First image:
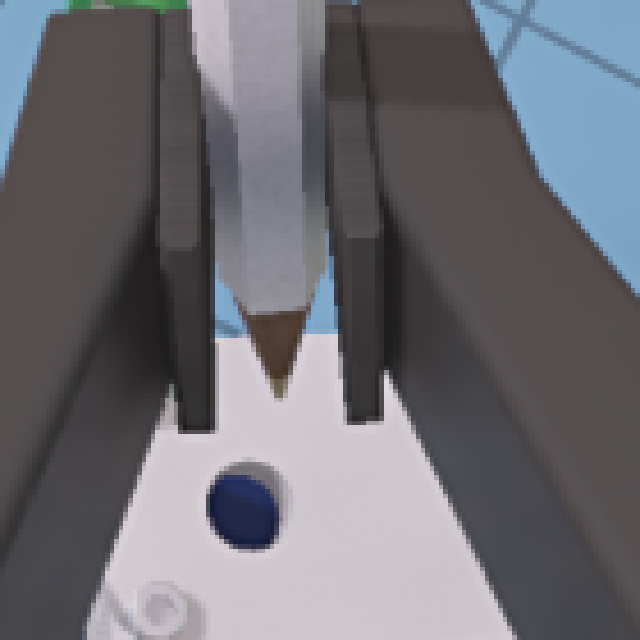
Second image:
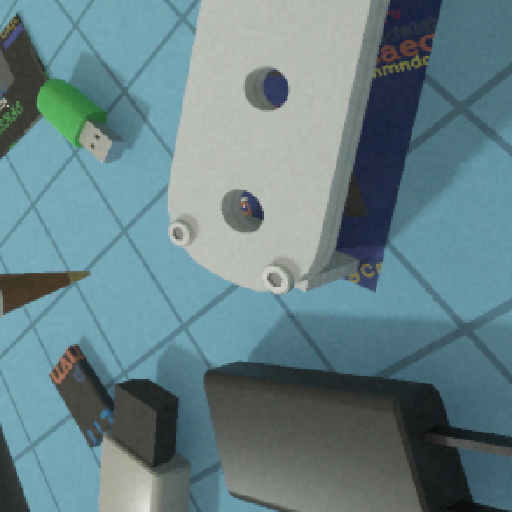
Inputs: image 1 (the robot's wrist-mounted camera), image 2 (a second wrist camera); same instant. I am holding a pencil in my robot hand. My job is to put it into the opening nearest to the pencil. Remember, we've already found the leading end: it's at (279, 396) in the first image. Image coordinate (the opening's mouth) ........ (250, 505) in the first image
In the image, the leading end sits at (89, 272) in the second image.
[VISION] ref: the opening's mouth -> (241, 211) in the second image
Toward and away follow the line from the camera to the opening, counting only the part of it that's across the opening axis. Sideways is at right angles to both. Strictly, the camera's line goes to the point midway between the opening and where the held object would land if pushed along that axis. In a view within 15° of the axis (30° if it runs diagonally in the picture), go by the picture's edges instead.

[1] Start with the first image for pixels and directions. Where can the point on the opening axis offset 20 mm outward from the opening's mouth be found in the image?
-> (291, 465)
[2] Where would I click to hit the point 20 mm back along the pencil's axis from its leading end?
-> (271, 255)
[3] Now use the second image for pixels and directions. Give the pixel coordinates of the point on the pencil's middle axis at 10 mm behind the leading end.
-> (38, 285)
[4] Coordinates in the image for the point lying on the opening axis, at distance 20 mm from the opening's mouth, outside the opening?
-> (184, 224)
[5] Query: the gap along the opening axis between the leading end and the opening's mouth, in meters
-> 0.044 m
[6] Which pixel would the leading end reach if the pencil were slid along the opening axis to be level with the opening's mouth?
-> (232, 236)
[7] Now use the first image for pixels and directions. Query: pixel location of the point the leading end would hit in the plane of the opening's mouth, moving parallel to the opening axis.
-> (190, 500)
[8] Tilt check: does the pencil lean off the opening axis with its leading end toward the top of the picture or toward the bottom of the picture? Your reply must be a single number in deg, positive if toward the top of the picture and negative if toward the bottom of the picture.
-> -15
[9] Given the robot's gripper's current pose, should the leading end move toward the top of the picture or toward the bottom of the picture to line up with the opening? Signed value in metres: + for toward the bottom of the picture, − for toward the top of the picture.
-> 0.000
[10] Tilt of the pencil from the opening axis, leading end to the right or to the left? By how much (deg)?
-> right, 13 degrees
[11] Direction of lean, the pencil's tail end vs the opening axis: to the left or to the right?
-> left
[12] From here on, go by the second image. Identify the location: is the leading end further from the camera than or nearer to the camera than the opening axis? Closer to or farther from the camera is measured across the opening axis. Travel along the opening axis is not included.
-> further
